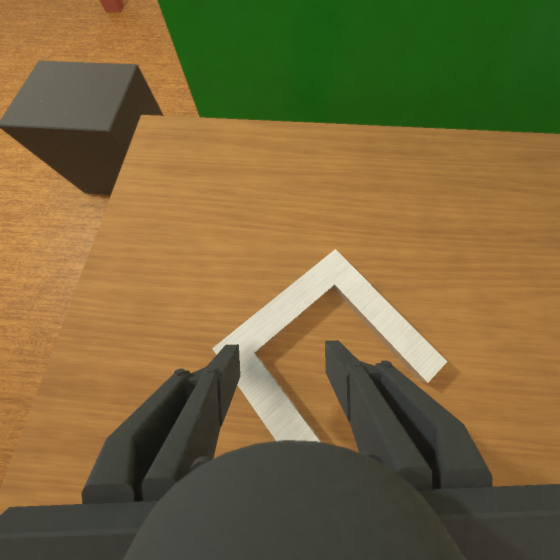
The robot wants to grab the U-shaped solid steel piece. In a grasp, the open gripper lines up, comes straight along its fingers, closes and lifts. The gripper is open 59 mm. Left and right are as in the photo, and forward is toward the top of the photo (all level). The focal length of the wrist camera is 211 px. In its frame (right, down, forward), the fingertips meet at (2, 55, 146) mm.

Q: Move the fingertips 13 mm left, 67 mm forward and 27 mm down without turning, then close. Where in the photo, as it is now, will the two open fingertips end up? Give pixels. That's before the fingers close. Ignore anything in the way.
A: (235, 279) and (300, 277)

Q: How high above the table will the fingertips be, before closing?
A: 33 mm

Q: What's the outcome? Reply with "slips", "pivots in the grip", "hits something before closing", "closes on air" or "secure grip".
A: closes on air

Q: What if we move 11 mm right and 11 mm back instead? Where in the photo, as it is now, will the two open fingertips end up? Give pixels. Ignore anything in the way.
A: (254, 377) and (342, 374)

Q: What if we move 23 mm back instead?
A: (237, 398) and (327, 394)

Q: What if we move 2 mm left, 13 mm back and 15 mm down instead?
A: (239, 378) and (319, 374)

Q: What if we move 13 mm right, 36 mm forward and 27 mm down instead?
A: (263, 314) and (331, 311)

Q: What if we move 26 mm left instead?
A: (201, 360) and (286, 357)

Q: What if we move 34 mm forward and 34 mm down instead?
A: (249, 317) and (315, 314)

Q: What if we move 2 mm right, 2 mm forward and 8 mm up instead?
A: (241, 358) and (330, 355)
